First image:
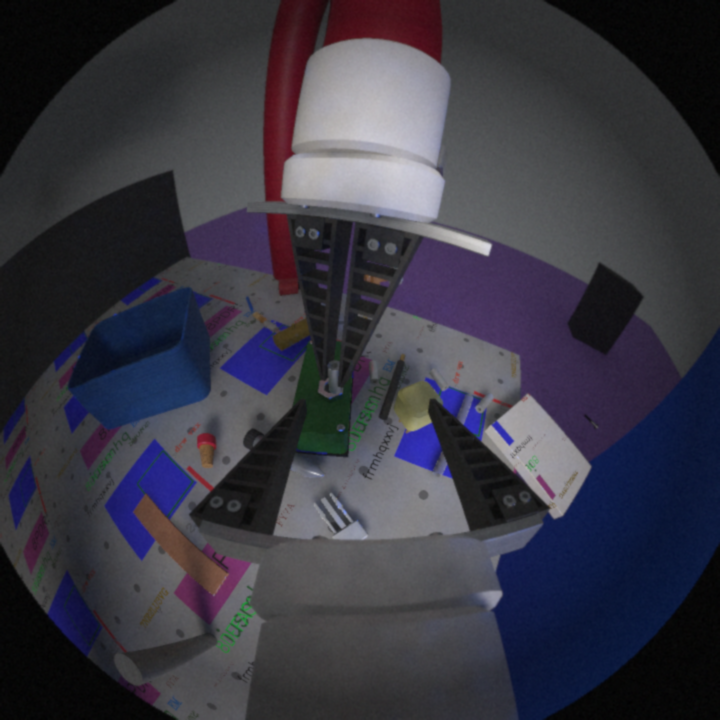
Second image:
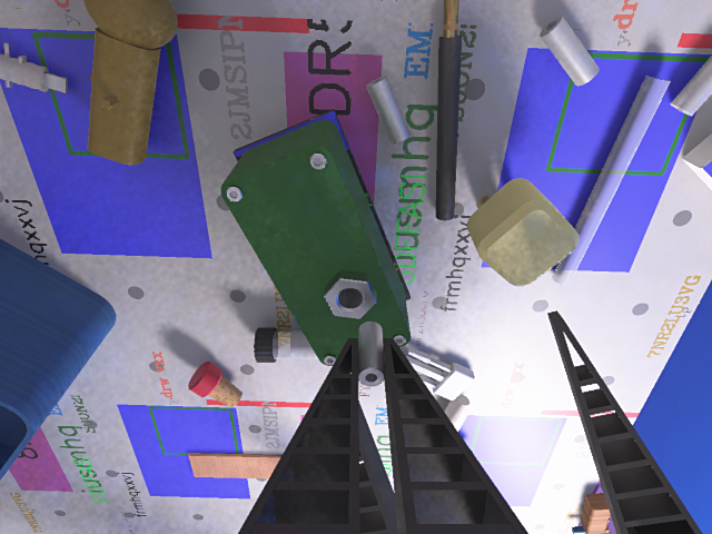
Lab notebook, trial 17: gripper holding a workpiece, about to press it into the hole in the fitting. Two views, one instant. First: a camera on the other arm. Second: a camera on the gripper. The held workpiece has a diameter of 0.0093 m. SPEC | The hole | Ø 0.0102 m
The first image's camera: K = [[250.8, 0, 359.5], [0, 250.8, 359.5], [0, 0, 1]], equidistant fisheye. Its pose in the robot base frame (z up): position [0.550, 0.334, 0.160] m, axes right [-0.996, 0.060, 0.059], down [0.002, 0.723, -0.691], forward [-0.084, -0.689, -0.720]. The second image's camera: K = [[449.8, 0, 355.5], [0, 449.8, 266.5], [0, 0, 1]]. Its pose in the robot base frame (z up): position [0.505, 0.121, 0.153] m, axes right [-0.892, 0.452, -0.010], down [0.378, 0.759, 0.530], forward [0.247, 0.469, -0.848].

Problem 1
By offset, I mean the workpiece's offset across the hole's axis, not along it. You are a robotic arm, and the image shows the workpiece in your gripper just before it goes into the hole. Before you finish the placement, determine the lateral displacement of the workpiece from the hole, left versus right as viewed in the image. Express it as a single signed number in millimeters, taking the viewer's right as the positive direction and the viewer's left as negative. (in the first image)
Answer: +3.5 mm

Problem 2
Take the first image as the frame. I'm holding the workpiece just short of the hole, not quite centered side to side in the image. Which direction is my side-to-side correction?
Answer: Leftward.

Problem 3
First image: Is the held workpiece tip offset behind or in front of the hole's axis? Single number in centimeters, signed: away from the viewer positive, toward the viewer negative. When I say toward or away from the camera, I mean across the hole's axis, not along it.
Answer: -1.01

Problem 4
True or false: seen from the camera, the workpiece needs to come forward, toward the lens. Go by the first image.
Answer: False

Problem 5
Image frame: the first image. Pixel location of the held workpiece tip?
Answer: (335, 389)

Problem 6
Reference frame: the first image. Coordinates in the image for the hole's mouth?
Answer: (330, 386)

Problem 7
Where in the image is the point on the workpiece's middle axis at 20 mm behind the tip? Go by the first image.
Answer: (334, 370)

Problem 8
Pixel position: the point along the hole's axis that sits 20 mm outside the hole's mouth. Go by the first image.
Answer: (329, 369)

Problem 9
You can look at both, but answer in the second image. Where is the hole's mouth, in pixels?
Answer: (350, 299)

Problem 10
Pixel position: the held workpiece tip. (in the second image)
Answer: (370, 330)

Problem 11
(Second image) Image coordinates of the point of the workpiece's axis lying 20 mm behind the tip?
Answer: (371, 367)

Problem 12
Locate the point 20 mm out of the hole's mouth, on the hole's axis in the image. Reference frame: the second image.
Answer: (349, 332)

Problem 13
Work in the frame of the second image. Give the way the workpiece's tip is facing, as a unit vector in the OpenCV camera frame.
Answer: [0.01, -0.53, 0.85]

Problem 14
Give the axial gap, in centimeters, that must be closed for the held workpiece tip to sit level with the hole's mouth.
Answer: 1.05 cm

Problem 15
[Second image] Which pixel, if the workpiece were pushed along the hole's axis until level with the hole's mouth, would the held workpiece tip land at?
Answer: (369, 314)

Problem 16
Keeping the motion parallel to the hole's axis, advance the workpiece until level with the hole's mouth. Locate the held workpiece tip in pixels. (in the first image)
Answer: (335, 397)

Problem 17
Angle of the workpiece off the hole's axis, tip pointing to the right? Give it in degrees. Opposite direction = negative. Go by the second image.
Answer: 0
